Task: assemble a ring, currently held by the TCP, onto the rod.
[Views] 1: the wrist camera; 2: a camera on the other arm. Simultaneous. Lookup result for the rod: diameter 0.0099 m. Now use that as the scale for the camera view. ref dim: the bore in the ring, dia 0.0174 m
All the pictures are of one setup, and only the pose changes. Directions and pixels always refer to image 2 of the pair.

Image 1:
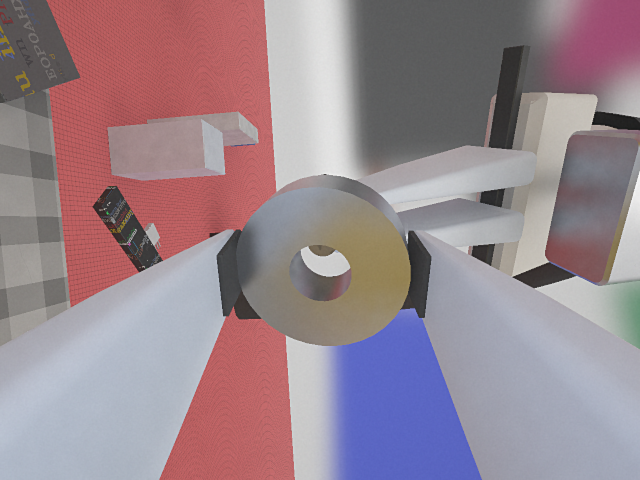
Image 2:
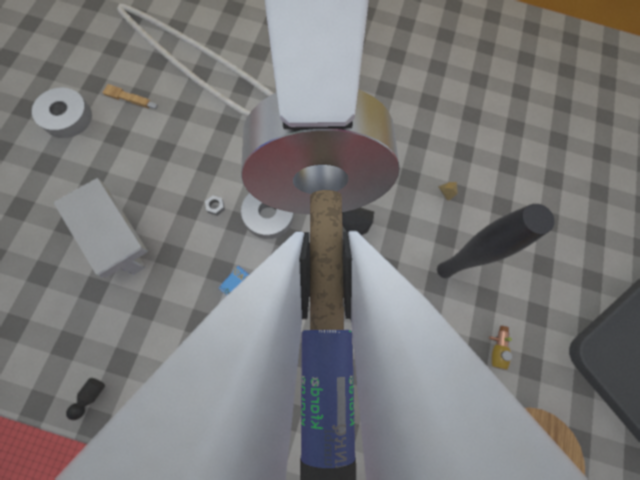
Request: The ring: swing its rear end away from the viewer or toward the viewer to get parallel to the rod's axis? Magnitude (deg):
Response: Toward, 8°

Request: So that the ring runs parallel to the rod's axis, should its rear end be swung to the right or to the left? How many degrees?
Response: Right, 2°
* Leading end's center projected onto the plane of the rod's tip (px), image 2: (320, 193)
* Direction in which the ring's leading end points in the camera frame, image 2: [0.04, 0.93, -0.36]

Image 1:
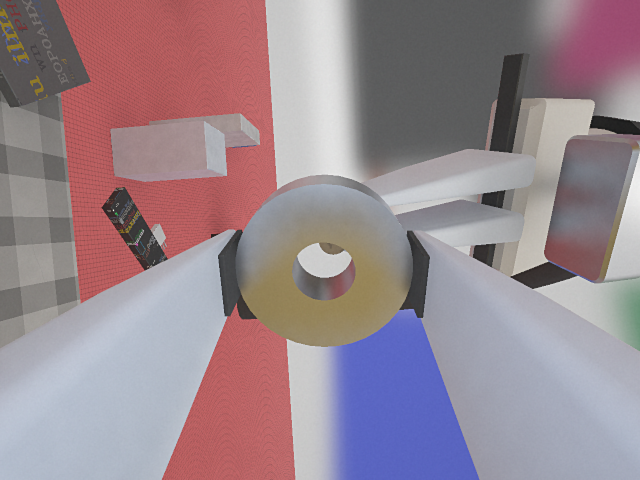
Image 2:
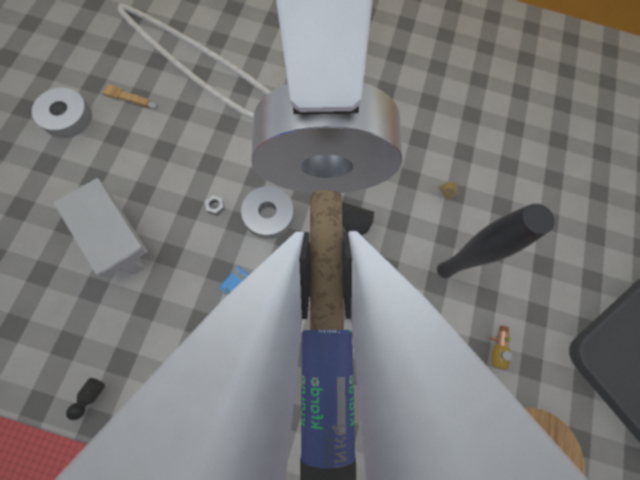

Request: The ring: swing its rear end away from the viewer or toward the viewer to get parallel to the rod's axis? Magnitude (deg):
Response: 0°

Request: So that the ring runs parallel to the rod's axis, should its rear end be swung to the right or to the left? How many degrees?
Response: 0°
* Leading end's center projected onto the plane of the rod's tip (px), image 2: (327, 198)
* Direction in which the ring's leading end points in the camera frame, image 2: [0.00, 0.97, -0.23]

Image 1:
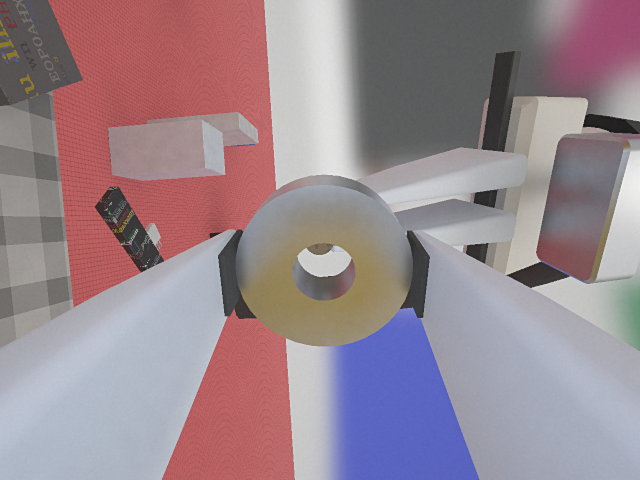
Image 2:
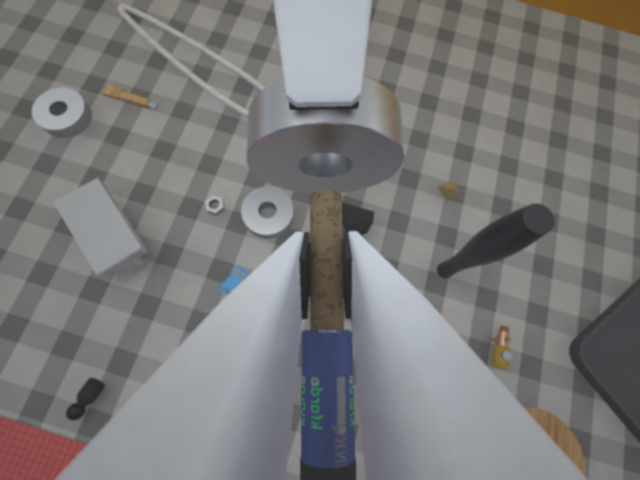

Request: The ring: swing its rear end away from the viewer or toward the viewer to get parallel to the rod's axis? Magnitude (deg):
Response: 0°

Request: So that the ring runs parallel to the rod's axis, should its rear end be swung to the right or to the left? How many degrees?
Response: 0°
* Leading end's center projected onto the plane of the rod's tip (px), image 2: (325, 193)
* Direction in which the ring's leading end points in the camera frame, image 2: [0.01, 0.97, -0.23]

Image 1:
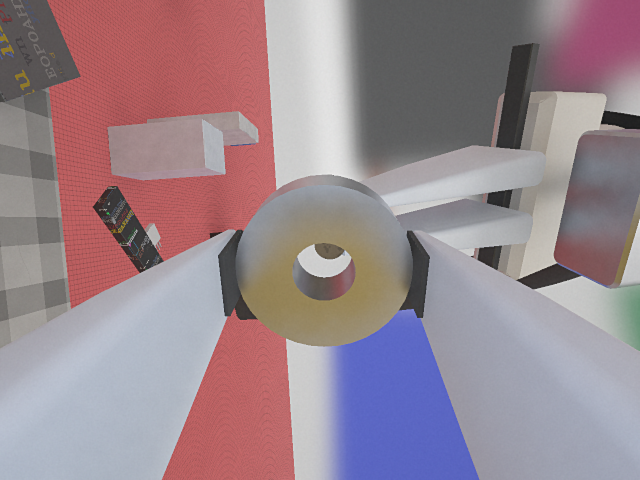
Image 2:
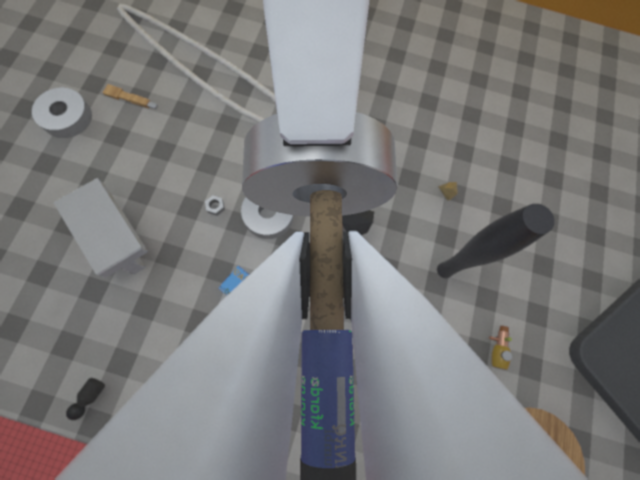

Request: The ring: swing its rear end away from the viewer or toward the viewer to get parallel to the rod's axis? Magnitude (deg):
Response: 0°

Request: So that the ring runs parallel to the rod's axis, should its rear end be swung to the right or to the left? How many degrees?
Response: 0°
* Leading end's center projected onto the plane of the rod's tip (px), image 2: (319, 197)
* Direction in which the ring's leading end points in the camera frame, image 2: [0.01, 0.97, -0.22]

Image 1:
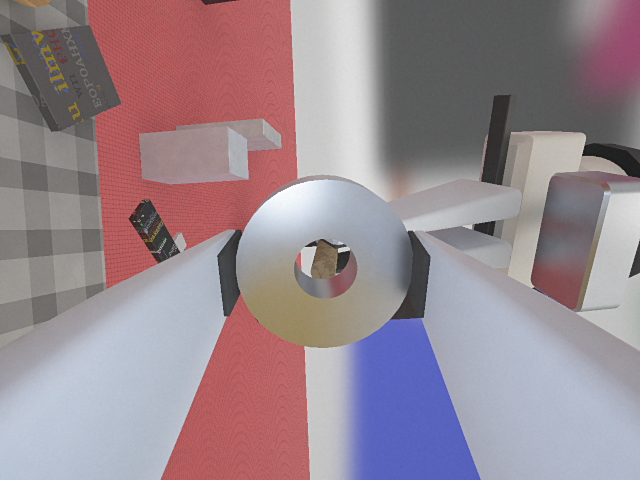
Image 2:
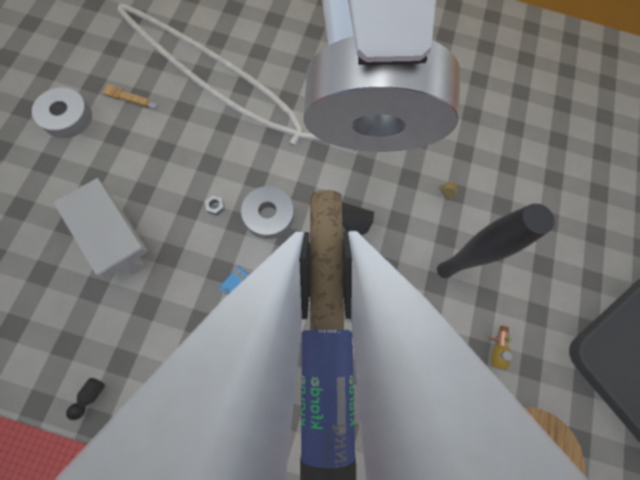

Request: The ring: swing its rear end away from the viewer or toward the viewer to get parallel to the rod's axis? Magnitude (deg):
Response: Away, 8°

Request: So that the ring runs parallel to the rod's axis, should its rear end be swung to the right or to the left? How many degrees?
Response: Left, 5°
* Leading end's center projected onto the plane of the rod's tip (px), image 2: (381, 193)
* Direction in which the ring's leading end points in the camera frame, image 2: [-0.07, 0.99, -0.08]
